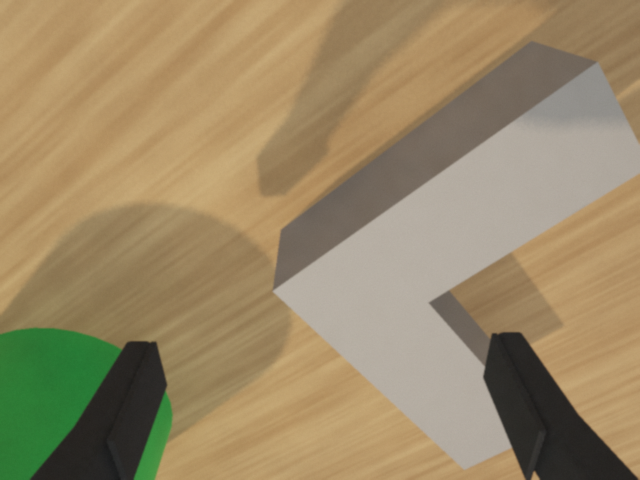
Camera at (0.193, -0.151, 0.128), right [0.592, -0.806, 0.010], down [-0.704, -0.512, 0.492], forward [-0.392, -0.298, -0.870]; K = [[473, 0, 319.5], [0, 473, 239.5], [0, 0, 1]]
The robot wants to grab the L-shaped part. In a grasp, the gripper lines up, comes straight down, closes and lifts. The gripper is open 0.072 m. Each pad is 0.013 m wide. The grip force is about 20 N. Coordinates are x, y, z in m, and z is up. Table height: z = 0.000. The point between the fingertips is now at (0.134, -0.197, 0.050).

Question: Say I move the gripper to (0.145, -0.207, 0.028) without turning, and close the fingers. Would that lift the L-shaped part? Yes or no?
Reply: Yes

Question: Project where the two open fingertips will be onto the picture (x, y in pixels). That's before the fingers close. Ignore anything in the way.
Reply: (239, 296) and (516, 289)

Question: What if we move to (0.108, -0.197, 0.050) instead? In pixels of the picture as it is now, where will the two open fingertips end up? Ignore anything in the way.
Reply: (112, 429) and (407, 422)
